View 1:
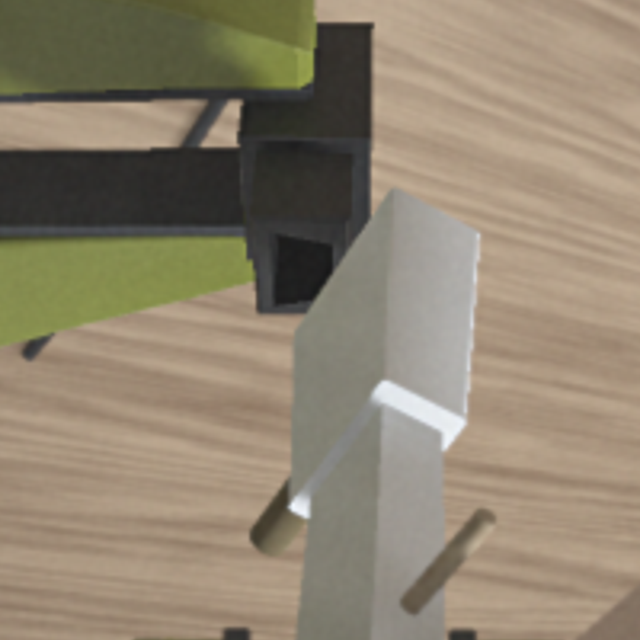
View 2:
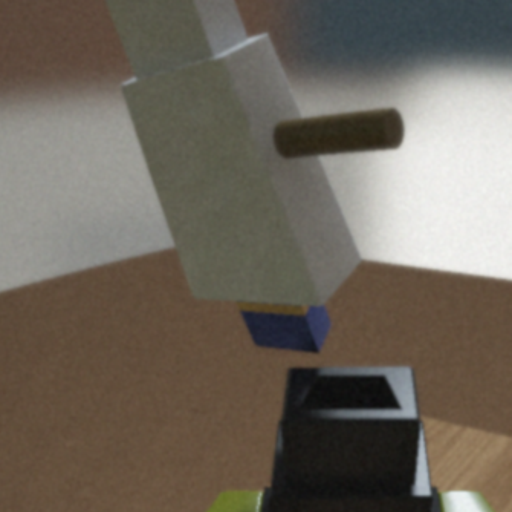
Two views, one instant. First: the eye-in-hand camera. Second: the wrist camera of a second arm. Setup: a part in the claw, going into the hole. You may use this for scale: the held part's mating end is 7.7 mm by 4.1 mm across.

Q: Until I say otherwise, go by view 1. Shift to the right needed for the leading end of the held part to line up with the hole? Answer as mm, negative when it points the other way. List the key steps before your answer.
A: Leading end at [386, 239], hole at [301, 271]
Gap along the axis ≈ 1.2 mm
Pushed straight in, it lands at [386, 228]
Its miss has a component of 83.0 px to the right
Scale that way ≈ 12.5 px/mm
Offset = 83.0 / 12.5 = 6.6 mm
Answer: -6.6

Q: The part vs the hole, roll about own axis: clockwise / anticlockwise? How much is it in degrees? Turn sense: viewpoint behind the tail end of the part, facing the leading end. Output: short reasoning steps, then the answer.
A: Across its leading end, its midline runs from [363, 228] to [409, 251]
Matched to the hole, that would run from [360, 239] to [412, 240]
So it's rolled about 29° clockwise
Answer: Clockwise, 29 degrees

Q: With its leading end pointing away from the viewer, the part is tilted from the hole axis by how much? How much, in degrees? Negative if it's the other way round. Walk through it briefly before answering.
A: If it were straight, the part would be seen about 46° from end-on
It's seen about 30° from end-on
Its tail end leans 46 - 30 = 16° toward the viewer, so its leading end points away from the viewer
Answer: 16

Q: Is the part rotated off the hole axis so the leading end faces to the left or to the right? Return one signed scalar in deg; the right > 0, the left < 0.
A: 2

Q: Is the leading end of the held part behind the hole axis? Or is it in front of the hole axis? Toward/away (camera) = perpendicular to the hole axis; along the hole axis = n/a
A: In front

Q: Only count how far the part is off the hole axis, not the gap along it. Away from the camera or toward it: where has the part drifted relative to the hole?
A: Toward it

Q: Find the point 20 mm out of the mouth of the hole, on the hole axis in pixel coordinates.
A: [289, 473]

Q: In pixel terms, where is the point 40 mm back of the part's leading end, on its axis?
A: [367, 607]

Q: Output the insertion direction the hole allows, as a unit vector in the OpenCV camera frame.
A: [0.04, -0.78, 0.63]

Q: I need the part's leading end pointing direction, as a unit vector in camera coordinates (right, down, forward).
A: [0.06, -0.58, 0.81]

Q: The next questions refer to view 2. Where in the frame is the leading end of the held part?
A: [297, 337]

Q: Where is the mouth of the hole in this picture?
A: [350, 391]

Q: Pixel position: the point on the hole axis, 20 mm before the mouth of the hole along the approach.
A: [350, 174]

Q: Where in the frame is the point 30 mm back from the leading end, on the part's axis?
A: [180, 34]

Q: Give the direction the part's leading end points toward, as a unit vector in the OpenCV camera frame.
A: [0.27, 0.77, 0.57]

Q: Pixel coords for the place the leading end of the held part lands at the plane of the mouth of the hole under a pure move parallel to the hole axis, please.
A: [298, 348]
